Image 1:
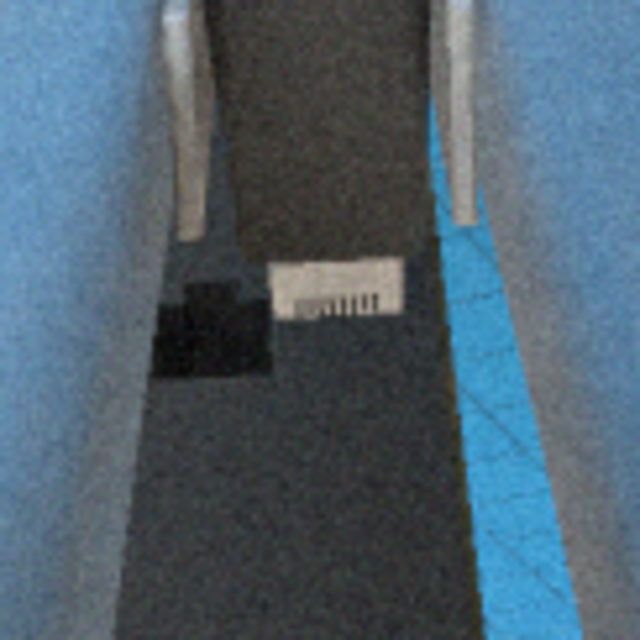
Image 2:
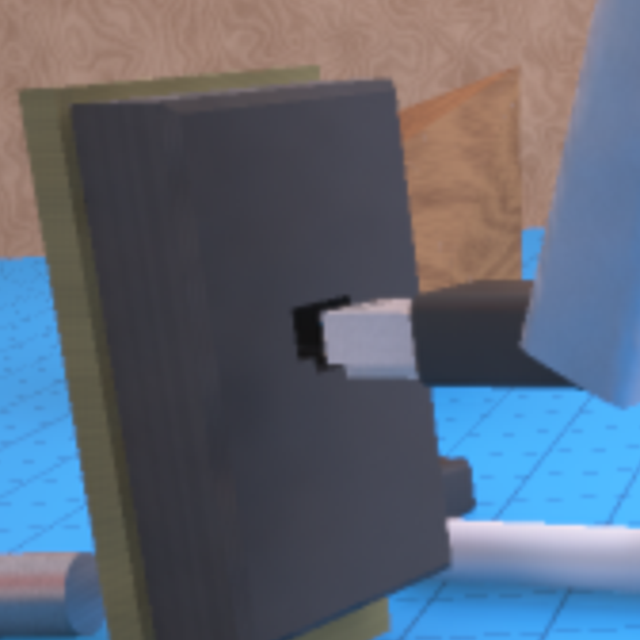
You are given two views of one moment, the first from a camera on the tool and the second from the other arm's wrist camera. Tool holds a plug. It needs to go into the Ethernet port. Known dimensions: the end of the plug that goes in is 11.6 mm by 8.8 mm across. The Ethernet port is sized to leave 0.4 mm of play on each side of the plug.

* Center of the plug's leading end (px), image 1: [336, 280]
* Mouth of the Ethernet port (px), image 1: [210, 339]
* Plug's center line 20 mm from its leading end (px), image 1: [329, 169]
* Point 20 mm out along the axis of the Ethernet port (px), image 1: [194, 243]
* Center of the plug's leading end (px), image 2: [351, 331]
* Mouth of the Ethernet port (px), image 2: [324, 328]
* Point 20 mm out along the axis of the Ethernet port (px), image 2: [443, 329]
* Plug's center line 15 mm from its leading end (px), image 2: [448, 332]
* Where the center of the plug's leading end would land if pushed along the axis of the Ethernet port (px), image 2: [259, 330]
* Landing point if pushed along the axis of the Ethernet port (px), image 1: [339, 351]
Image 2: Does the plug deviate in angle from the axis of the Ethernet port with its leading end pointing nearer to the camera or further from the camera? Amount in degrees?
1° nearer
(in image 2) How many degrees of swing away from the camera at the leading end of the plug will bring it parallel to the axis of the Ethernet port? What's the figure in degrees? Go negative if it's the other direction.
1
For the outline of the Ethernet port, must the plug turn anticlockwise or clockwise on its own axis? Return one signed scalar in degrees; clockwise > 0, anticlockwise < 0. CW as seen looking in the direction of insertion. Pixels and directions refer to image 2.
-1
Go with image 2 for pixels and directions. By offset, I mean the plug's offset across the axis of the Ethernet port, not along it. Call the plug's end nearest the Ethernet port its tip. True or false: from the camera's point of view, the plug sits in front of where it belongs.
True
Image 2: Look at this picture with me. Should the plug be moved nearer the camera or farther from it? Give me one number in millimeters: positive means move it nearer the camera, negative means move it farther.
-13 mm
